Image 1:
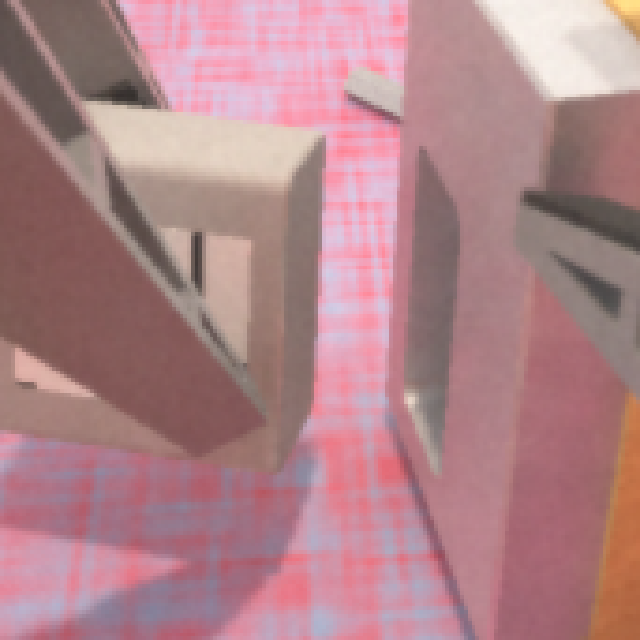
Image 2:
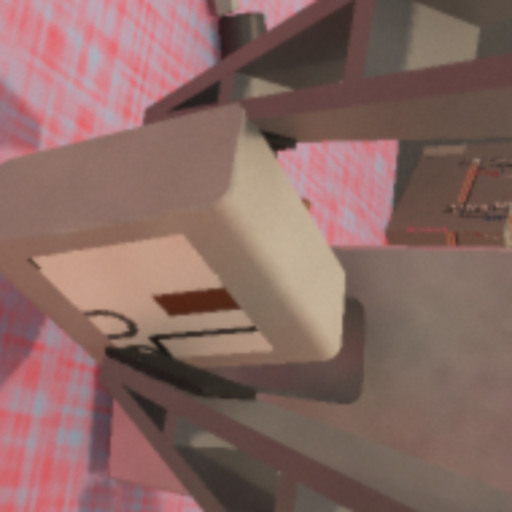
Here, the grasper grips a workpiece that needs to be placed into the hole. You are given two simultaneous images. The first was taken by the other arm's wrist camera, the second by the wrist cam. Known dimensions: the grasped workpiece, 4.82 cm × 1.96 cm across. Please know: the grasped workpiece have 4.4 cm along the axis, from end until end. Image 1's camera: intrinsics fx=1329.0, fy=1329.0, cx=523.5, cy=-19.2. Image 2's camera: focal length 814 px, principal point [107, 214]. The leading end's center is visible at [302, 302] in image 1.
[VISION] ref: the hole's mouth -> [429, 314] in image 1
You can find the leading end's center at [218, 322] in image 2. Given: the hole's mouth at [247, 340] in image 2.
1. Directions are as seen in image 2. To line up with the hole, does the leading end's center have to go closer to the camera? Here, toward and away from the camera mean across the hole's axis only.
No

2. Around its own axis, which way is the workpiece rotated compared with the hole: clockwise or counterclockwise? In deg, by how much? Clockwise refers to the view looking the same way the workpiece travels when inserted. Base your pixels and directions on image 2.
Counterclockwise, 9°

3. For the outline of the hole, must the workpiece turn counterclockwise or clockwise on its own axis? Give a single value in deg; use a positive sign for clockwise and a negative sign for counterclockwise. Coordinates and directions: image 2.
+9

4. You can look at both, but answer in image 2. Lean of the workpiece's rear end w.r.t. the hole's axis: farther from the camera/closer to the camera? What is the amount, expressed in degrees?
Farther, 1°

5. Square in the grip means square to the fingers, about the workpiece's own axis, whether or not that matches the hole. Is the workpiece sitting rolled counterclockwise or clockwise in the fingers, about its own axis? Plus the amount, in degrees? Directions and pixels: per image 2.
Counterclockwise, 18°

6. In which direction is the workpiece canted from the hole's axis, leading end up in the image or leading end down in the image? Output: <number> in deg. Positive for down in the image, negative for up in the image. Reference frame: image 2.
+28

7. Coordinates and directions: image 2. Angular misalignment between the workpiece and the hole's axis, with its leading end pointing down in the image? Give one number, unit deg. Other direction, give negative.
+28
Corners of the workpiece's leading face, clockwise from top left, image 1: [326, 129], [314, 405], [278, 478], [288, 180]
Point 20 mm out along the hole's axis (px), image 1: [297, 336]
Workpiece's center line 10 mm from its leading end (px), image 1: [236, 292]
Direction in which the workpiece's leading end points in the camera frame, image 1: [0.99, 0.11, -0.10]
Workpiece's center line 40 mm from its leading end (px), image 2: [112, 195]
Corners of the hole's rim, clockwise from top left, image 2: [152, 285], [366, 296], [362, 406], [145, 377]
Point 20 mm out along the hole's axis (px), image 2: [199, 339]
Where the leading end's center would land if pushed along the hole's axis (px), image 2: [262, 324]
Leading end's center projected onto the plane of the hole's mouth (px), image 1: [424, 282]

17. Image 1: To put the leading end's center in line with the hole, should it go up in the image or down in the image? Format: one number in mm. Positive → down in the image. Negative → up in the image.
+4.7

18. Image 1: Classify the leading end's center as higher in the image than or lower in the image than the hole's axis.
Higher
